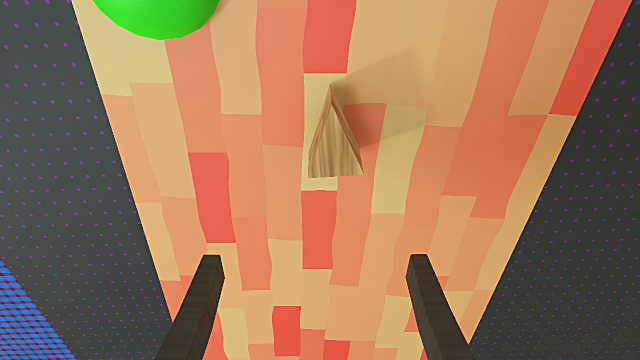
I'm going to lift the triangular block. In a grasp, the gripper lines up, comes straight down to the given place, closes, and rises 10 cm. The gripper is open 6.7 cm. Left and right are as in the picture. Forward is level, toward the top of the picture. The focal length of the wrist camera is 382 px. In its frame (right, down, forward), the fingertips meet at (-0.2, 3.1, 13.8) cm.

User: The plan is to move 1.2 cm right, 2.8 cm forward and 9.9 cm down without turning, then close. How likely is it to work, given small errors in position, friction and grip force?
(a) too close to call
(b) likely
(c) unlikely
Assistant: b

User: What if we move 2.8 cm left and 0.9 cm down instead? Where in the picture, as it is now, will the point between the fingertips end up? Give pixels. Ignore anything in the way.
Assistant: (241, 250)

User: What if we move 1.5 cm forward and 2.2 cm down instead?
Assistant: (315, 196)

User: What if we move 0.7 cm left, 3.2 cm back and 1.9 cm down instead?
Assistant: (299, 281)

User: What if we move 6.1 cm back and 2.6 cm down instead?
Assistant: (316, 309)

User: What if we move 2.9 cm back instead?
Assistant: (316, 315)

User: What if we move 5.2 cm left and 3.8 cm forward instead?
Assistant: (142, 182)

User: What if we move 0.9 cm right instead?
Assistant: (340, 266)
